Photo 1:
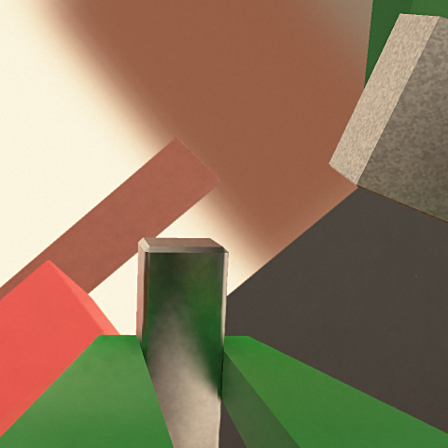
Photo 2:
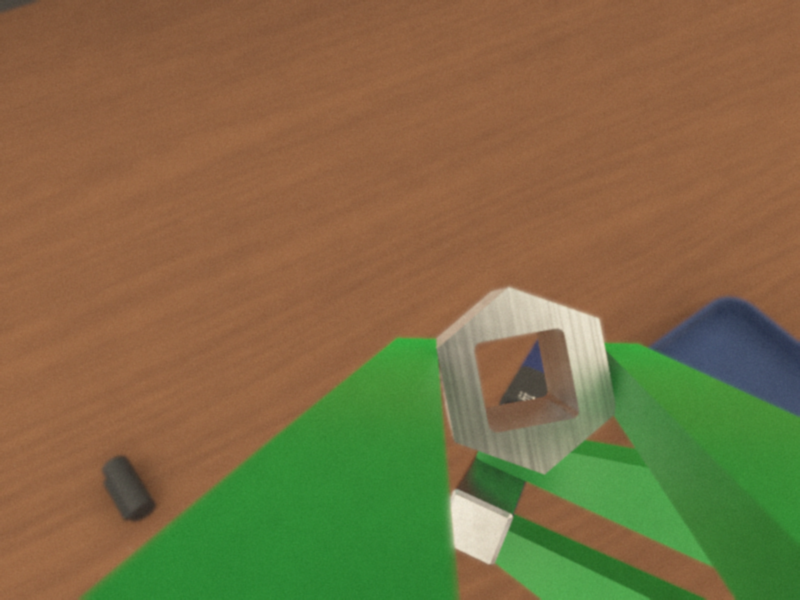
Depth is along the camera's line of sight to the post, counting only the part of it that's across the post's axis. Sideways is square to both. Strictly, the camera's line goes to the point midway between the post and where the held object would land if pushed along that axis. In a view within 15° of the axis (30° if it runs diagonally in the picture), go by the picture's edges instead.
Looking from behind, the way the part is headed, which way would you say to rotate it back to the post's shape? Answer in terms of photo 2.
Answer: Clockwise.
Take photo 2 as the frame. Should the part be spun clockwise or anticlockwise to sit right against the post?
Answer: clockwise
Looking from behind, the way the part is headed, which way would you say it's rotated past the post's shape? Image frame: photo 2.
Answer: Counterclockwise.
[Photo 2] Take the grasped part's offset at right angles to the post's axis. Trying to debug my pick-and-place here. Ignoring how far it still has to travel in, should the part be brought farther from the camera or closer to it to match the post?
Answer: Farther
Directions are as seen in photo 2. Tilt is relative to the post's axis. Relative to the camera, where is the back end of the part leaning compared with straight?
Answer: Toward the camera
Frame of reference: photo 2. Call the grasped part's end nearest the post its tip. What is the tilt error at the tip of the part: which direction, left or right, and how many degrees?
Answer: Left, 10°
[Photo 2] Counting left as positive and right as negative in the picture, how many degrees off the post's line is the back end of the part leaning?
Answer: -10°
